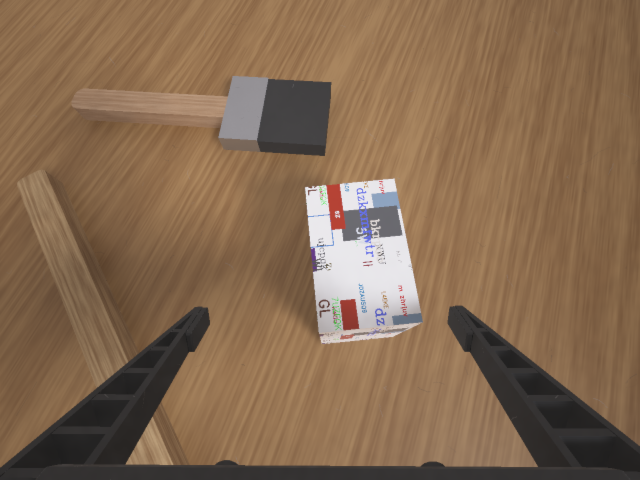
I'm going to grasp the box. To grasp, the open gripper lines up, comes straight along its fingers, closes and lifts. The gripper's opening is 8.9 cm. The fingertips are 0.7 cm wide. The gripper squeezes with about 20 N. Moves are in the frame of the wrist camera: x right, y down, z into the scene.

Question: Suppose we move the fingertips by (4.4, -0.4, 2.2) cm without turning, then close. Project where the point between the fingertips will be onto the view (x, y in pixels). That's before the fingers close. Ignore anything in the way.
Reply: (427, 294)

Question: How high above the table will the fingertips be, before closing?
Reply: 5.0 cm

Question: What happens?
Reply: A finger hits the box on the way in.
